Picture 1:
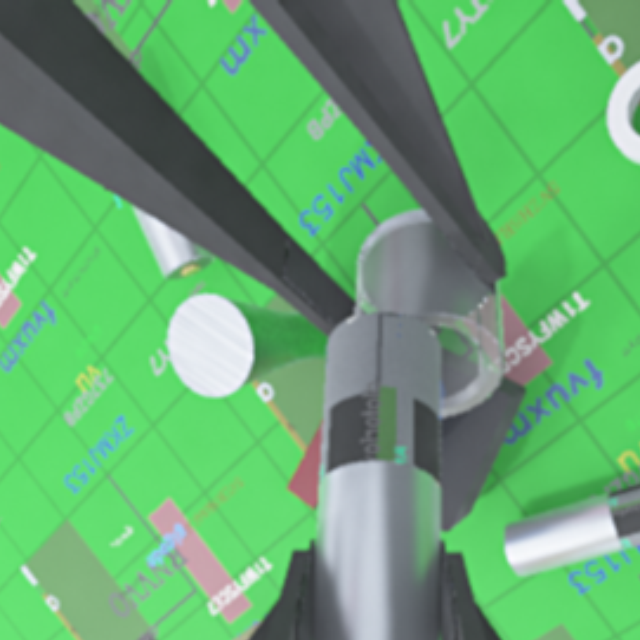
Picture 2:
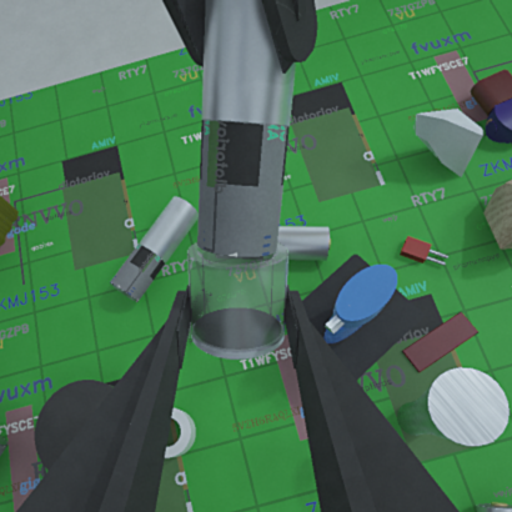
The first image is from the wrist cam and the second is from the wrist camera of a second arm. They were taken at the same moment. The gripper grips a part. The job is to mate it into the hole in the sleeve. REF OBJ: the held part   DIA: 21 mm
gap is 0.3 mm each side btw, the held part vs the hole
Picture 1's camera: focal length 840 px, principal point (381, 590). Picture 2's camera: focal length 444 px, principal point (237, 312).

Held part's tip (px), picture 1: (384, 348)
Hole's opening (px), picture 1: (428, 370)
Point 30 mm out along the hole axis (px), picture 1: (430, 494)
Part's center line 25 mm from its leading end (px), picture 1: (380, 465)
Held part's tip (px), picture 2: (237, 247)
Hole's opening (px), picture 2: (237, 249)
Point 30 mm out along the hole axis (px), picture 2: (237, 143)
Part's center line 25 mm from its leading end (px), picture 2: (243, 146)
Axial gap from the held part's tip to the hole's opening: 6 mm
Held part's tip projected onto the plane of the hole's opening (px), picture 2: (237, 267)
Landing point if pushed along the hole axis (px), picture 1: (384, 325)

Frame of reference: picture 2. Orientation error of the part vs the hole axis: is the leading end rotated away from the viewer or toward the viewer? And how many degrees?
Toward, 4°

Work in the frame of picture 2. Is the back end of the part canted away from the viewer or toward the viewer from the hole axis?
Away

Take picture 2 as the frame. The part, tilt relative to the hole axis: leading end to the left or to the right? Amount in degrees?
Left, 4°

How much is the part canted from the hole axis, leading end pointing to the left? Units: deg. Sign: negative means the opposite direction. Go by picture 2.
4

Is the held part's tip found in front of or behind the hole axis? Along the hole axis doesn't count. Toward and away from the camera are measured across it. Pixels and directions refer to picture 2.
In front

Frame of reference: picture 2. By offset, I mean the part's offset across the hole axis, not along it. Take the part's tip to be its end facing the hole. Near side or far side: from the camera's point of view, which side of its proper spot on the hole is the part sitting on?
Near side
